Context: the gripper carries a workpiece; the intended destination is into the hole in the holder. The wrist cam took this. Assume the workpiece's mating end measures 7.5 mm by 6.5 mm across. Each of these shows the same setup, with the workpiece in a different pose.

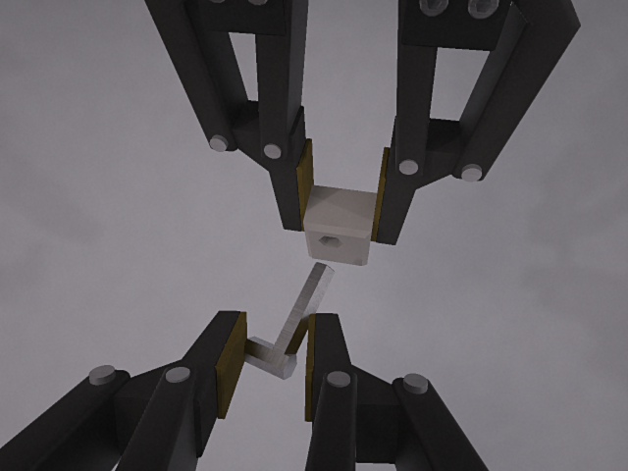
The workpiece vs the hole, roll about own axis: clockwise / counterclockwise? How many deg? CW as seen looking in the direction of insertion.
Counterclockwise, 14 degrees

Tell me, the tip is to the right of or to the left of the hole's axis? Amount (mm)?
Left, 0.3 mm

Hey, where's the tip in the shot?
x=324, y=267

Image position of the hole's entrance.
x=330, y=242

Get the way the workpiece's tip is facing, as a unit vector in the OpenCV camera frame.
[0.42, -0.81, 0.40]

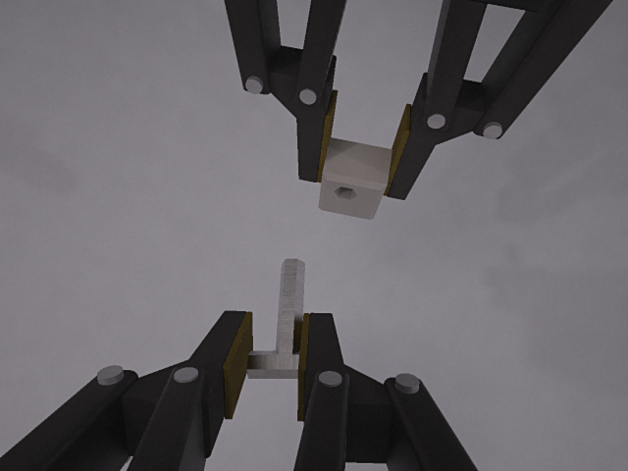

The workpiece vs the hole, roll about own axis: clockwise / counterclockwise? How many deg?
Counterclockwise, 12 degrees

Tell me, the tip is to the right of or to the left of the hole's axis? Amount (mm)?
Left, 11.8 mm

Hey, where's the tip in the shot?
x=293, y=262

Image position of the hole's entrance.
x=345, y=193

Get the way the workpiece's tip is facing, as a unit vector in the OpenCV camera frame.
[0.03, -0.88, 0.48]

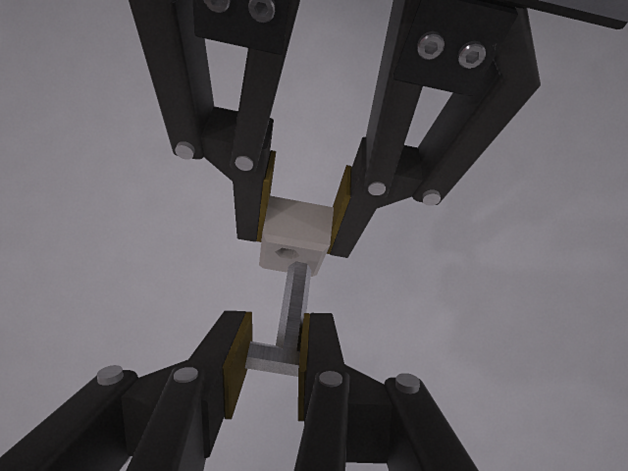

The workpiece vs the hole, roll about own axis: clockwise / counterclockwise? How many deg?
Clockwise, 1 degree

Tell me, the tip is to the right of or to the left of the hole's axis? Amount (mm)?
Right, 4.7 mm

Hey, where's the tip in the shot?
x=300, y=267

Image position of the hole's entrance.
x=287, y=253

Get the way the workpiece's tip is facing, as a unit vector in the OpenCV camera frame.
[0.09, -0.78, 0.62]

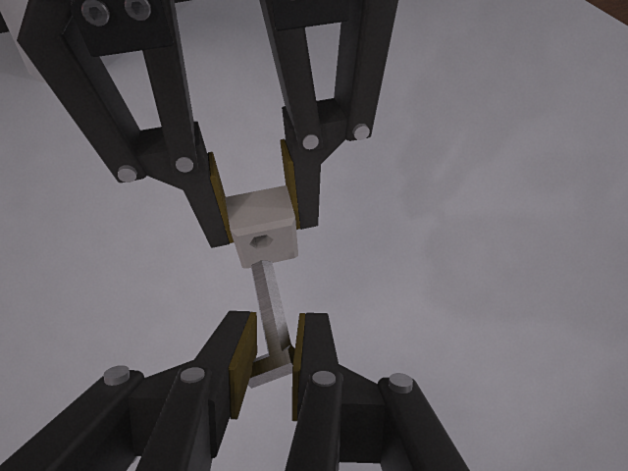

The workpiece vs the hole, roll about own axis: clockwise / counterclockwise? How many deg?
Counterclockwise, 23 degrees

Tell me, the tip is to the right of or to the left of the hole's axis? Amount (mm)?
Left, 1.5 mm

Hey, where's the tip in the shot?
x=261, y=265

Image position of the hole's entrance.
x=261, y=242

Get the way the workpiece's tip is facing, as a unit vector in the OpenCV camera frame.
[-0.25, -0.83, 0.50]

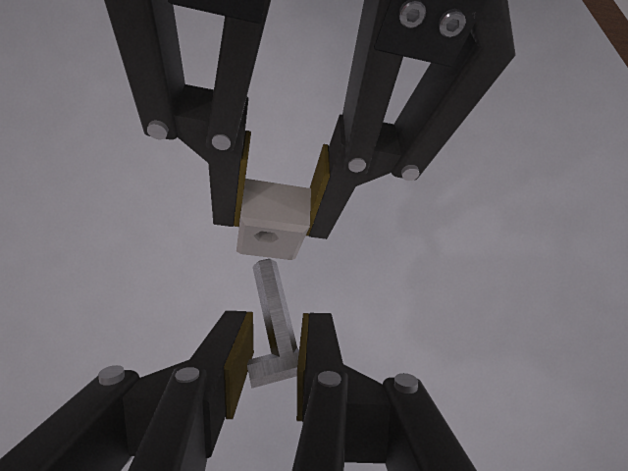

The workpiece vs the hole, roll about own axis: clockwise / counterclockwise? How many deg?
Counterclockwise, 6 degrees

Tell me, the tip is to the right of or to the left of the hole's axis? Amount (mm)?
Right, 0.1 mm

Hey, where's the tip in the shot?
x=264, y=263

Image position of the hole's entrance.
x=266, y=237

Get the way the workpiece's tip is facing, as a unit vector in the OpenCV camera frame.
[-0.26, -0.88, 0.40]

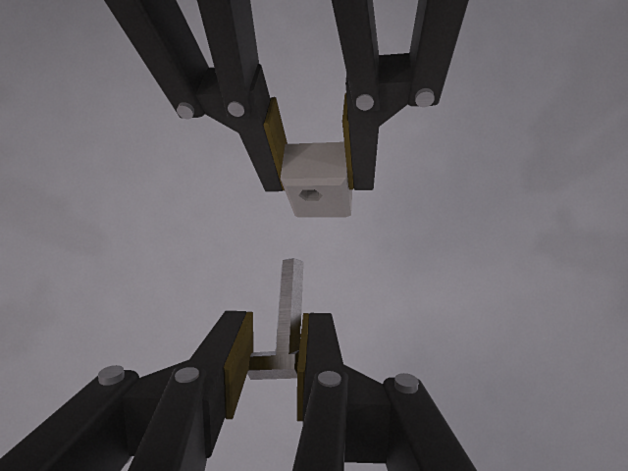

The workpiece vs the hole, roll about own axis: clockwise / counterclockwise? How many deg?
Counterclockwise, 12 degrees

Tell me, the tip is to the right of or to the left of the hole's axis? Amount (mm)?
Left, 3.5 mm

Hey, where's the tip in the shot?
x=292, y=262

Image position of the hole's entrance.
x=310, y=195

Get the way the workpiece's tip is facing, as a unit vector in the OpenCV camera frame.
[0.03, -0.88, 0.48]

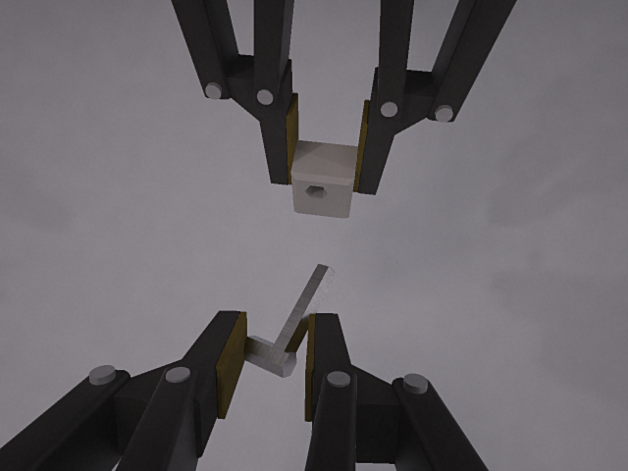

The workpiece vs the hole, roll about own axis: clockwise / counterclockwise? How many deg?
Counterclockwise, 18 degrees

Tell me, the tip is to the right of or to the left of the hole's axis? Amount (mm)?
Right, 7.1 mm

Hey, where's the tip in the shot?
x=326, y=269

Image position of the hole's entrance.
x=316, y=192

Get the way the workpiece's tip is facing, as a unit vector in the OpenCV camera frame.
[0.44, -0.77, 0.46]

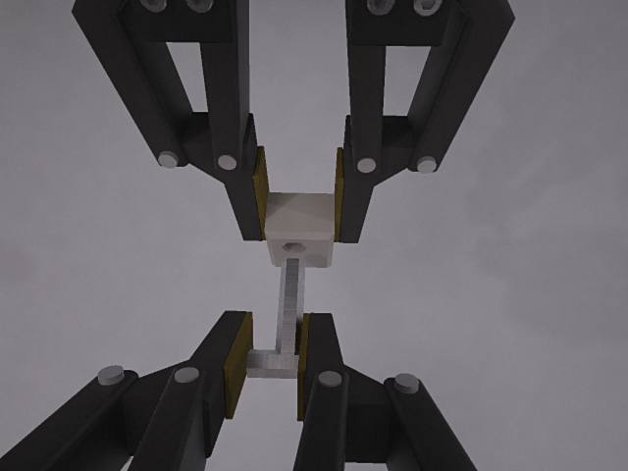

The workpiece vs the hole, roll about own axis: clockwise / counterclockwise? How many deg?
0 degrees

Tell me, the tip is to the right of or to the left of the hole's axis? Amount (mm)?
0.0 mm

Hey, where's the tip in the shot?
x=293, y=262

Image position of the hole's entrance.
x=294, y=248

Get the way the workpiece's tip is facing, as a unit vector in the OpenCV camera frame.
[0.03, -0.88, 0.48]
